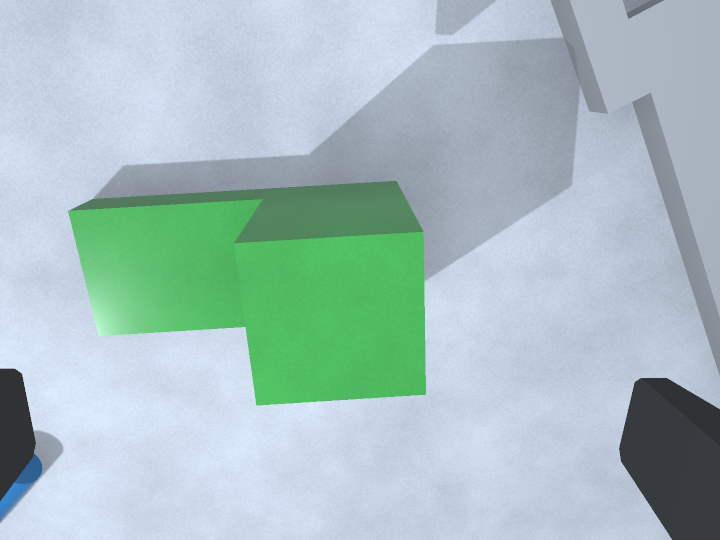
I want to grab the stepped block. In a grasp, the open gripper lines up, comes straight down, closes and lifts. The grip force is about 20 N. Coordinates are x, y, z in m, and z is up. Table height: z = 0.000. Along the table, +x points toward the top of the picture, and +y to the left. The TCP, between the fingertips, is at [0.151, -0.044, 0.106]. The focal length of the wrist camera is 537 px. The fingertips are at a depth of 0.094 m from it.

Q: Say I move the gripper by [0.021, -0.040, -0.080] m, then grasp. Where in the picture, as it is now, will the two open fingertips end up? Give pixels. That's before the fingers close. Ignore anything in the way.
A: [294, 192] and [634, 202]

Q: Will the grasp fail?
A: Yes

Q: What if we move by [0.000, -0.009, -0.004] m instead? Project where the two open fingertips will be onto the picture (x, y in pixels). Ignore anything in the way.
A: [95, 395] and [665, 402]

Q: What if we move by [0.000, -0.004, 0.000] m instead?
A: [52, 408] and [647, 415]

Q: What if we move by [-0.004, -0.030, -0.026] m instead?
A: [235, 355] and [696, 362]

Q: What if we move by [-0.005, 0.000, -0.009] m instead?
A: [60, 403] and [599, 410]
